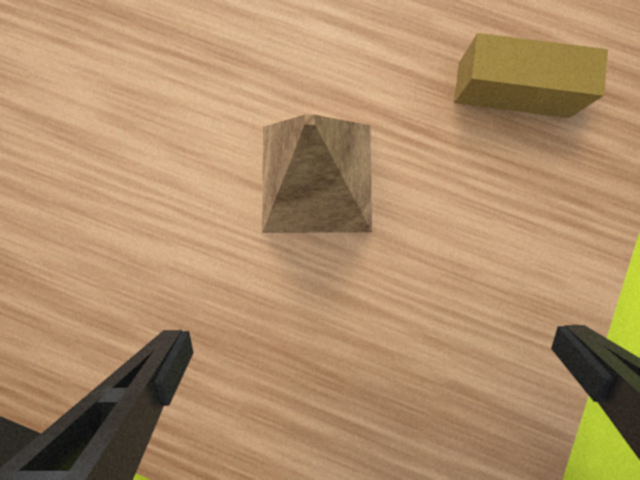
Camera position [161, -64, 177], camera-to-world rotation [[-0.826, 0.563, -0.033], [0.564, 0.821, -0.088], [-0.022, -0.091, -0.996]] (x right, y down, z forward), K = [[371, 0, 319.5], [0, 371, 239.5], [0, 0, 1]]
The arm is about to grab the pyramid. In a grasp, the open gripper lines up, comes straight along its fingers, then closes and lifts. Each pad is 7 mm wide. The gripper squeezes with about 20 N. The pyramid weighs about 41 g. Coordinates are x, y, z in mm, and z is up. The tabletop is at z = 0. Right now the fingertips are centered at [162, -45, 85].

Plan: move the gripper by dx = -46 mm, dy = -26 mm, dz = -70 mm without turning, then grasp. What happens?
A finger hits the pyramid on the way in.

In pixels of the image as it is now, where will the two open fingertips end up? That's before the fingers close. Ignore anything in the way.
[306, 202] and [504, 198]

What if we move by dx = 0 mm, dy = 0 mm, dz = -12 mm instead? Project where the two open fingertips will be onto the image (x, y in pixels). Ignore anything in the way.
[208, 332] and [527, 328]
